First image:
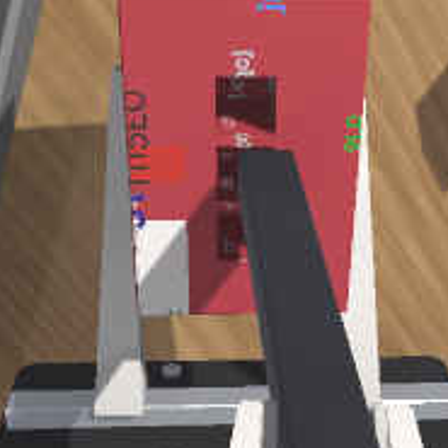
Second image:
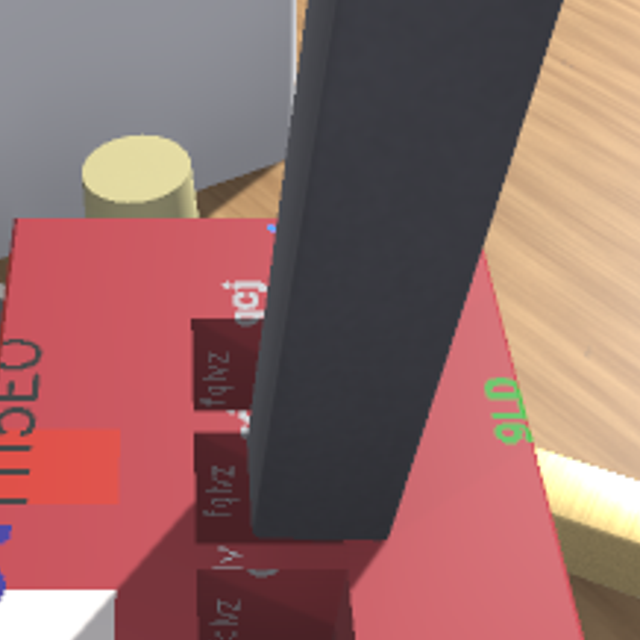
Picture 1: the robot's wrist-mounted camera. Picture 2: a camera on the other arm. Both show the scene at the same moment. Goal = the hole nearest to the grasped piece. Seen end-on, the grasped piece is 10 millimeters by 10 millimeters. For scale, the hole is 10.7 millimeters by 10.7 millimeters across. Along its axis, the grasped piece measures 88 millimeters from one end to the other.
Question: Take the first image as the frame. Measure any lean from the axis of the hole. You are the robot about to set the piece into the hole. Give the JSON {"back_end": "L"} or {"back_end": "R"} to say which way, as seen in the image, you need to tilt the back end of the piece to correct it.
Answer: {"back_end": "L"}
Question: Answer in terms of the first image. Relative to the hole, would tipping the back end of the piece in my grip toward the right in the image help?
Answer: No
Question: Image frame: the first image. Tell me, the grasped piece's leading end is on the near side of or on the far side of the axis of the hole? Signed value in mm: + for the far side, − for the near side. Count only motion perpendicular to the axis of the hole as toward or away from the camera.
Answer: +0.6
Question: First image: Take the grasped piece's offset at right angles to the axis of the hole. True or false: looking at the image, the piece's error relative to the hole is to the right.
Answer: True
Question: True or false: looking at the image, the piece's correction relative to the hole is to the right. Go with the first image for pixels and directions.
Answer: False
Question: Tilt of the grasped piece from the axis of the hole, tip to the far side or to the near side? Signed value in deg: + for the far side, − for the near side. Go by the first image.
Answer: -1.1
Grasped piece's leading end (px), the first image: [265, 175]
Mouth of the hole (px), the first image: [245, 174]
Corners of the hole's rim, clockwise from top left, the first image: [216, 146], [274, 146], [273, 200], [216, 201]
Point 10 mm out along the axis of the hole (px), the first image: [247, 197]
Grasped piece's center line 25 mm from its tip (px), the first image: [279, 240]
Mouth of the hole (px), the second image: [266, 486]
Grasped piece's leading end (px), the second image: [316, 484]
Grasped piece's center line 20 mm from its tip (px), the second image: [362, 277]
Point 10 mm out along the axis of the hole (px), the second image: [276, 392]
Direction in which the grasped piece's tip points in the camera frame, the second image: [-0.03, 0.59, 0.81]
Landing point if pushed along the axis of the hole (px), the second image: [315, 487]
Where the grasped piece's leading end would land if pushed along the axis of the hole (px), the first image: [265, 174]
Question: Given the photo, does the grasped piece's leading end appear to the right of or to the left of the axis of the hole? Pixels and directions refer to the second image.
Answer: Right
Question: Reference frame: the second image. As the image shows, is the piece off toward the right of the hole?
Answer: Yes
